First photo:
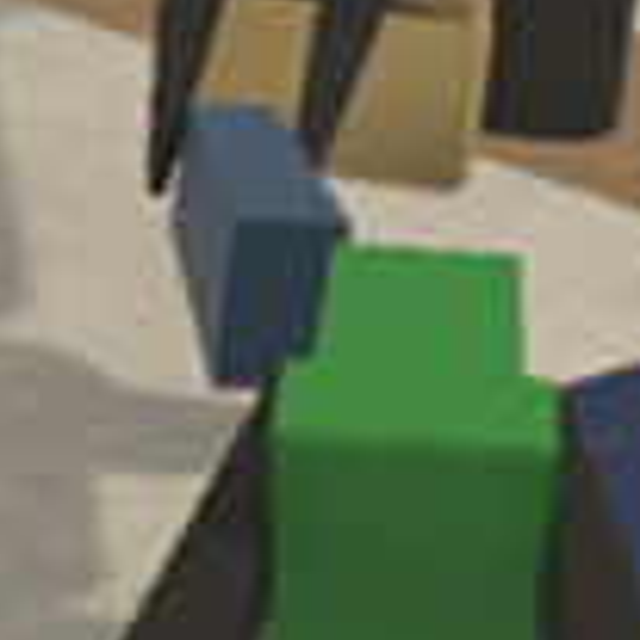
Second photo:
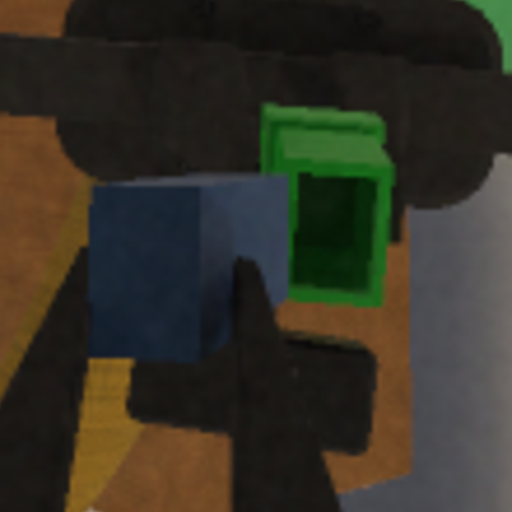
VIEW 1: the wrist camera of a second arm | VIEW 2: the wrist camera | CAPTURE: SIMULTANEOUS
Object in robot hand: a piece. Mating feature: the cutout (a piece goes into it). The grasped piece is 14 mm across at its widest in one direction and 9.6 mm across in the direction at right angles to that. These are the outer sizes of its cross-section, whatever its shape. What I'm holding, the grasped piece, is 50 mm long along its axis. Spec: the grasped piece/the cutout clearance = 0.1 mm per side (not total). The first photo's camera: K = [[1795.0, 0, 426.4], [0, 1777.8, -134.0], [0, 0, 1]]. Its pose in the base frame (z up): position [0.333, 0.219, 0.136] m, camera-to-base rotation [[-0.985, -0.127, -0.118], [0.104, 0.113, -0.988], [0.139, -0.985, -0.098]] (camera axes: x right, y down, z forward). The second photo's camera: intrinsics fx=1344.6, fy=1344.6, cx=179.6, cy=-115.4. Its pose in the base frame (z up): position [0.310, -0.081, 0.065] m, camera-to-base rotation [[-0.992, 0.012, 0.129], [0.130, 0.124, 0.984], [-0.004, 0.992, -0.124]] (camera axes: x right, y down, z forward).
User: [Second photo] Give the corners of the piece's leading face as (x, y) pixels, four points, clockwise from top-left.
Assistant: x=209, y=173, x=288, y=175, x=289, y=297, x=208, y=294
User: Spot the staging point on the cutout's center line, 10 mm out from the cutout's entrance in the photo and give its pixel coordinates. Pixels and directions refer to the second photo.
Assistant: x=342, y=256
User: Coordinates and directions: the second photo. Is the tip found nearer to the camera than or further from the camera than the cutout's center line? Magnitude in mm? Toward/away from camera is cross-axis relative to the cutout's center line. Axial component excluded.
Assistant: 5 mm nearer
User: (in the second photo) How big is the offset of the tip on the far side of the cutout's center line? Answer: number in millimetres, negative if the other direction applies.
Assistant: -5
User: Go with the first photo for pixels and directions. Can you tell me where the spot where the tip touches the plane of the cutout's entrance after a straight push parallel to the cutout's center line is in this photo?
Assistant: x=270, y=363
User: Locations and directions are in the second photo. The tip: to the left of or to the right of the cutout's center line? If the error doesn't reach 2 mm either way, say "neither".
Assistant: left
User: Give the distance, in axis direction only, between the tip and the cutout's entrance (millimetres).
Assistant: 9
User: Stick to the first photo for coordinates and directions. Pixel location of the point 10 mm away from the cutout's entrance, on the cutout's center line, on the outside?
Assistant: x=424, y=295
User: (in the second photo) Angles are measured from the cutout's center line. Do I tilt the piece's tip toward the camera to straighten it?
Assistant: Yes.
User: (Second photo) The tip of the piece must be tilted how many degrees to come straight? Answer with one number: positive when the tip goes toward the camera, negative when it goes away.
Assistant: +14°
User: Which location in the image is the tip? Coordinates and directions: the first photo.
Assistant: x=283, y=307
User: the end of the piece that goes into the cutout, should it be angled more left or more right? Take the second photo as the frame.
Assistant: left
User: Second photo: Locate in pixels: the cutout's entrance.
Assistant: x=334, y=232
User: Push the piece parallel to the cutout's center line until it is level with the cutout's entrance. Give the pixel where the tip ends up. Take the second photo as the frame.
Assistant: x=246, y=215
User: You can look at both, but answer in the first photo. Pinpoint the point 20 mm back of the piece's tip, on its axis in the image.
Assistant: x=254, y=240
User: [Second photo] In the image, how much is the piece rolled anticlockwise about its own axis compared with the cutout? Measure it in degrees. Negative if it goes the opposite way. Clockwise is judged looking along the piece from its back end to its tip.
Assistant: 5
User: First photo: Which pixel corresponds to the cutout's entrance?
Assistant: x=420, y=358
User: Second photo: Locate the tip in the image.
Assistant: x=248, y=234
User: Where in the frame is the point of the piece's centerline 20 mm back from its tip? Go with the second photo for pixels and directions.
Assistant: x=215, y=246
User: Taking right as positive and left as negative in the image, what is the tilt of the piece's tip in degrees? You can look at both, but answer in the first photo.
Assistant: 12°
